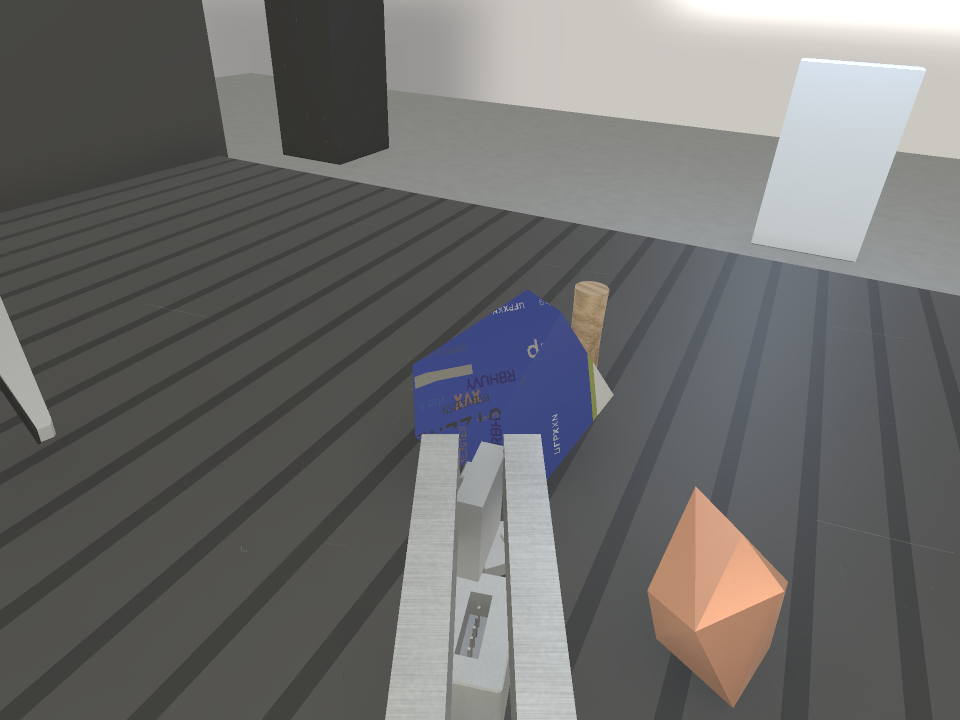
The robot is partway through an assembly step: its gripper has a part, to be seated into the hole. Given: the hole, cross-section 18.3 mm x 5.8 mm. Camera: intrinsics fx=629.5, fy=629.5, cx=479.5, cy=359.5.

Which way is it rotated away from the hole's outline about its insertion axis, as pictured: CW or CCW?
CW
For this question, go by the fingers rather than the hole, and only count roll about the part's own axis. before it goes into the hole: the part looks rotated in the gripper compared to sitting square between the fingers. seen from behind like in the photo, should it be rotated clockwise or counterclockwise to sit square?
counterclockwise
